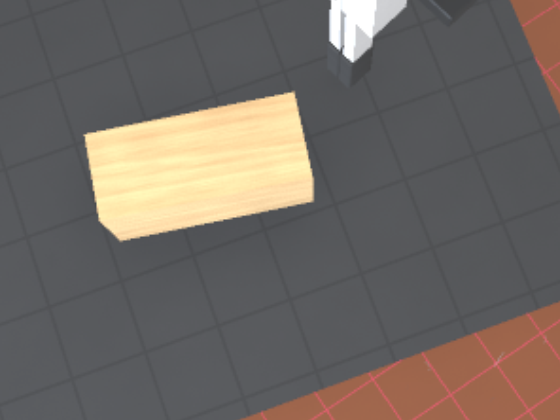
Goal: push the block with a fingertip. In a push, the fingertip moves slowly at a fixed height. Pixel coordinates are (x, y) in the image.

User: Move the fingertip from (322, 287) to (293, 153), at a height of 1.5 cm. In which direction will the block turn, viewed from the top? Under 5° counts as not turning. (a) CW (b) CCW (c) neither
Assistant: b

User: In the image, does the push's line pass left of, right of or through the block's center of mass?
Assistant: Right of it

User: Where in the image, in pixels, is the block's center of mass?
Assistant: (204, 169)

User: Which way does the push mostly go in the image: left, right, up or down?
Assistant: up
